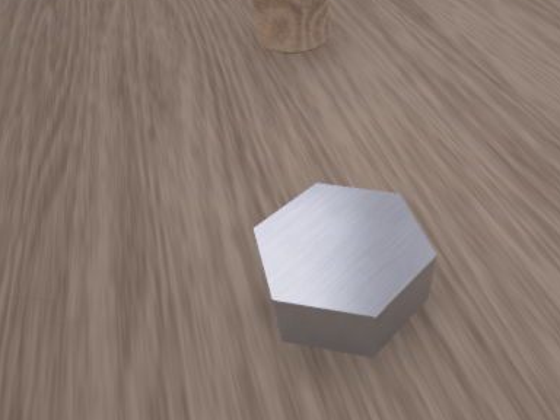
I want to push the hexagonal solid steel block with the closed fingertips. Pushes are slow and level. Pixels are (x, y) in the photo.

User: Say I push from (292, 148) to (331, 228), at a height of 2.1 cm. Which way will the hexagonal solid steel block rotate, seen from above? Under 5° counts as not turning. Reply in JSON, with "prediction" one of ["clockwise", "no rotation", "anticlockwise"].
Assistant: {"prediction": "no rotation"}
